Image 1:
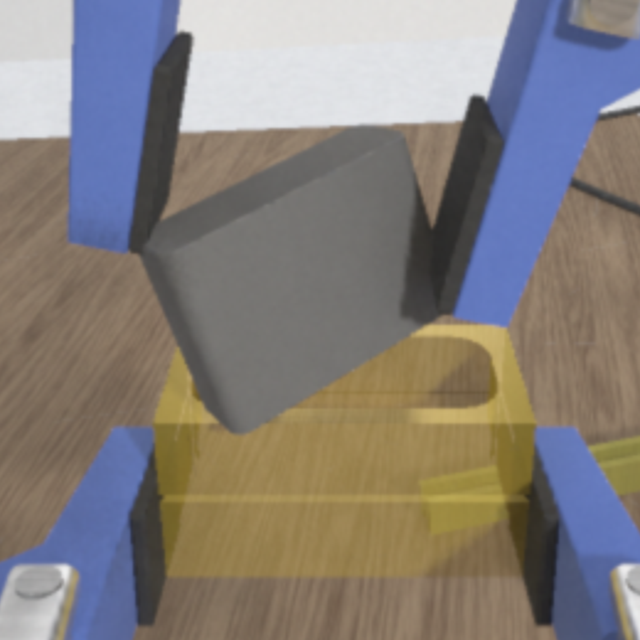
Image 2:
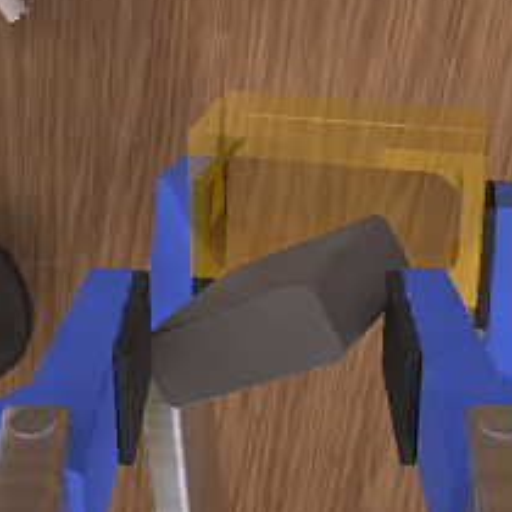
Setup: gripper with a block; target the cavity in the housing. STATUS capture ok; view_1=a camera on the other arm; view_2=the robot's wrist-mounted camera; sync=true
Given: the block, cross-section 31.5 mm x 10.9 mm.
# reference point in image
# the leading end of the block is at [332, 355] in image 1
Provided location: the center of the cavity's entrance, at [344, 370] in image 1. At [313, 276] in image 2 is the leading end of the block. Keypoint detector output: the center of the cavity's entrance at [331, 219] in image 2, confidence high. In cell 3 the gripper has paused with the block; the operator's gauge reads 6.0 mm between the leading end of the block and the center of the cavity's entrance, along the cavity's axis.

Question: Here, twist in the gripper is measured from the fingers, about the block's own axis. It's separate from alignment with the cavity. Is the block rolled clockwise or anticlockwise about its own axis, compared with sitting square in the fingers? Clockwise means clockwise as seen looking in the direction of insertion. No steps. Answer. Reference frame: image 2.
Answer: anticlockwise
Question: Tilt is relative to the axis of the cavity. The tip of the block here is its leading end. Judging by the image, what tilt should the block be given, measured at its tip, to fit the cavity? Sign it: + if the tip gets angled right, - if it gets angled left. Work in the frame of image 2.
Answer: -16°
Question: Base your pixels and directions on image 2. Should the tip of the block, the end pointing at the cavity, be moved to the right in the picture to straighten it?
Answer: No
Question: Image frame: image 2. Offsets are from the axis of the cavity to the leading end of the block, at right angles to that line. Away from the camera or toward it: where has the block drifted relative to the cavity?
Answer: Away from it
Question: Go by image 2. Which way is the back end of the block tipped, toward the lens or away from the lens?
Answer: Away from the lens
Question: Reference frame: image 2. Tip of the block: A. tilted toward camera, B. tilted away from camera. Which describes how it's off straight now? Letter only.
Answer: A
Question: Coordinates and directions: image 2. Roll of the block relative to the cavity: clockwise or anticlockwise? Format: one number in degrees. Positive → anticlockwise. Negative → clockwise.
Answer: 32
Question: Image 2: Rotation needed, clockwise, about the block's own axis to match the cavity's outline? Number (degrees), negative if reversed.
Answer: 32
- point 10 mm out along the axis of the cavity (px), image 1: [344, 300]
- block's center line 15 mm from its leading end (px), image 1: [292, 246]
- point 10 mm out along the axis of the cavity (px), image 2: [320, 247]
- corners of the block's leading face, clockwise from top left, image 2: [220, 272], [382, 210], [418, 279], [252, 334]
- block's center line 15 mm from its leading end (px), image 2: [263, 322]
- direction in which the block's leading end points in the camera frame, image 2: [0.49, -0.26, 0.83]
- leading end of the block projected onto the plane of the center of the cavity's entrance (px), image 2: [320, 258]
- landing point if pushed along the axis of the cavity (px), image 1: [332, 398]
